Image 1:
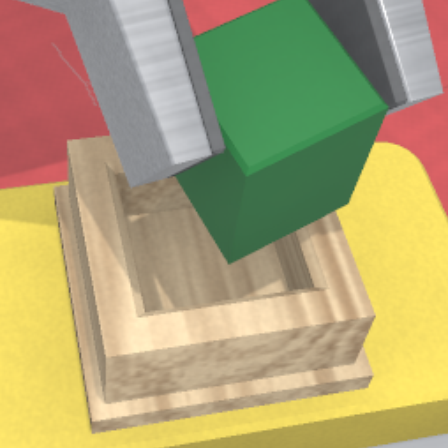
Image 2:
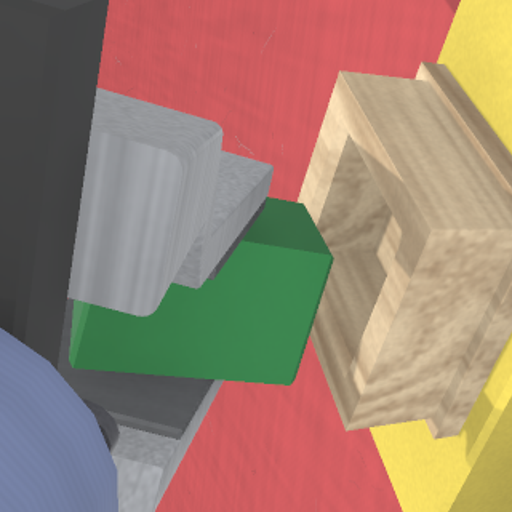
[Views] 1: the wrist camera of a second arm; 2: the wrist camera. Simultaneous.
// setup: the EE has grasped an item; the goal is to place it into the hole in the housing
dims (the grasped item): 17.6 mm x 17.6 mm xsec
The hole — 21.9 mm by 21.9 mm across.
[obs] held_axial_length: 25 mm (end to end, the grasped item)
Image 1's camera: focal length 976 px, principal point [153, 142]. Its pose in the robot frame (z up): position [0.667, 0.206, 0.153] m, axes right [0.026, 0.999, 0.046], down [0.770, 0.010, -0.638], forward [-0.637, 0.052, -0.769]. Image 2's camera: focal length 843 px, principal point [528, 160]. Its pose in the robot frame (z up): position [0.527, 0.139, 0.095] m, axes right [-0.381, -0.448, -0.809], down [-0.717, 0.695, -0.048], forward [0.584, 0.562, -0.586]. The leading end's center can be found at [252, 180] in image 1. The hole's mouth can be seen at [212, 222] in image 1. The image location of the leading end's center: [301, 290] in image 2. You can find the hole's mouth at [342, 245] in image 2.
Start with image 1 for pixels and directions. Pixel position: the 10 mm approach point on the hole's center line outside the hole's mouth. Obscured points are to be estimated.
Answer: [219, 175]
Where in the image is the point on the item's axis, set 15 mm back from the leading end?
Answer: [265, 122]
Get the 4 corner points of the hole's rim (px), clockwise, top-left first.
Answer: [115, 167], [270, 148], [316, 282], [145, 307]
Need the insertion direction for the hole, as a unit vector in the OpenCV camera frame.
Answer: [-0.05, 0.64, 0.77]
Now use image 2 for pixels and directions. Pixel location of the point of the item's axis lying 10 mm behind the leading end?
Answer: [222, 279]
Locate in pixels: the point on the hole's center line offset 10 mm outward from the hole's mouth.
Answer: [267, 246]
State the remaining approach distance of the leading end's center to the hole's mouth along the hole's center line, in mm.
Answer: 4.8 mm
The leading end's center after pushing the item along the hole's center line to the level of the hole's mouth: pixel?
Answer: [336, 288]
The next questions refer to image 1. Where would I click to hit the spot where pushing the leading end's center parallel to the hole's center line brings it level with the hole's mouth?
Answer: [248, 202]
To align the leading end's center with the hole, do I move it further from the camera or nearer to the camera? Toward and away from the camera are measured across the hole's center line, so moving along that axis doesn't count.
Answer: nearer
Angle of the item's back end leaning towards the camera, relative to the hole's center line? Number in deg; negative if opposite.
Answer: 11
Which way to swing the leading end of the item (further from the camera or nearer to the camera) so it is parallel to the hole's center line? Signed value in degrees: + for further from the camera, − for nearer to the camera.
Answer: -11
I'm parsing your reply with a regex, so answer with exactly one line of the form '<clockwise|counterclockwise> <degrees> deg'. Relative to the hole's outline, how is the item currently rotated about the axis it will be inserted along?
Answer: counterclockwise 17 deg
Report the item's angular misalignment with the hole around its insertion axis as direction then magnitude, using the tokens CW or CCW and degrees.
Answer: CCW 17
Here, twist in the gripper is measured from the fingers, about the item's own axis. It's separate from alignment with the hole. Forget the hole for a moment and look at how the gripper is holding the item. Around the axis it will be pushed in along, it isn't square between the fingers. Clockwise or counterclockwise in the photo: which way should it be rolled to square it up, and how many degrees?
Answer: clockwise, 8 degrees
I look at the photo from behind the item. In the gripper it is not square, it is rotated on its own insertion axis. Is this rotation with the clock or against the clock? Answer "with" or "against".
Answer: against
